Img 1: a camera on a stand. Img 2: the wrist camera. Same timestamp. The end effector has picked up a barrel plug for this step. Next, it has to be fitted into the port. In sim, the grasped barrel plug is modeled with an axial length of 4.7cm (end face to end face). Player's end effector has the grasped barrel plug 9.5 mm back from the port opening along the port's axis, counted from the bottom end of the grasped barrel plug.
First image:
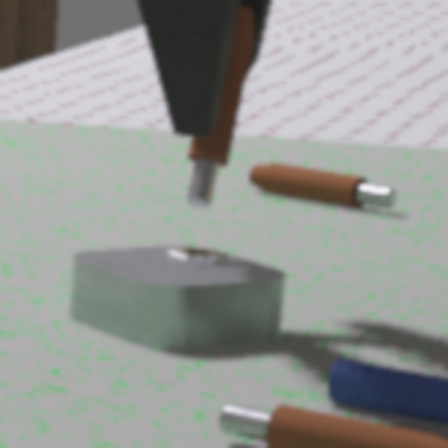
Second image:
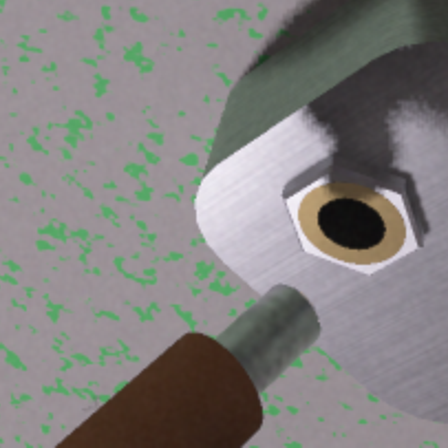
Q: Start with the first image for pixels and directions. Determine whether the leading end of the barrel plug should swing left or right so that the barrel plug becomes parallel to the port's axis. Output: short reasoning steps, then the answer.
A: Leading end at (198, 206)
30 mm back along its center line: (224, 80)
If it were straight, that would be at (209, 70)
The difference has a component of 16.0 px right
At about 4.61 px/mm, that's 16.0 / 4.61 = 3.5 mm
Its tail end leans asin(3.5 / 30) = 7° that way, so its leading end points left
Final answer: Right
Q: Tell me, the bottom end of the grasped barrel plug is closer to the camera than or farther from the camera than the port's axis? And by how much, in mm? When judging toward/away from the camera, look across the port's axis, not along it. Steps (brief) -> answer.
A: The first image: leading end at (198, 206), port at (198, 252)
The second image: leading end at (300, 307), port at (351, 223)
Let g be the gap along the axis, d the offset away from the first image's camera, and s the offset to the right in the first image
s ≈ -0.8 mm
In the first image it looks 10.0 mm out along the axis: 0.98 g + 0.19 d = 10.0
In the second image it looks -3.1 mm across the axis (right is positive): -0.96 d - 0.26 s = -3.1
Solving: g = 9.5 mm, d = 3.4 mm
Final answer: Farther, 3.4 mm
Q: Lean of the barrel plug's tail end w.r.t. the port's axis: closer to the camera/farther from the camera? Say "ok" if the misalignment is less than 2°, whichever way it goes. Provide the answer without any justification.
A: Farther
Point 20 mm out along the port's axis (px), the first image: (205, 162)
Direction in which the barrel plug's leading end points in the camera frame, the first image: [-0.22, 0.96, -0.17]
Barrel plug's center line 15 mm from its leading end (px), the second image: (186, 413)
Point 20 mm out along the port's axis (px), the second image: (322, 406)
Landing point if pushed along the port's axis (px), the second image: (315, 228)
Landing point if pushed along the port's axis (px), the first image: (194, 249)
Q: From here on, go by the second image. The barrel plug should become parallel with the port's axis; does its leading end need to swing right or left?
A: Left
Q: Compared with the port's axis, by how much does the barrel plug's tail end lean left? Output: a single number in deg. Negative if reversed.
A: 28
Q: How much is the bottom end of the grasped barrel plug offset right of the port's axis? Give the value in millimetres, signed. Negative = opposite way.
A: -3.1
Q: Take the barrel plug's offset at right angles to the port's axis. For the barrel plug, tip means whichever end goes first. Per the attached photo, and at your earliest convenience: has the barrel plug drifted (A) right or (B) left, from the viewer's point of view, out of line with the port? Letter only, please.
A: B
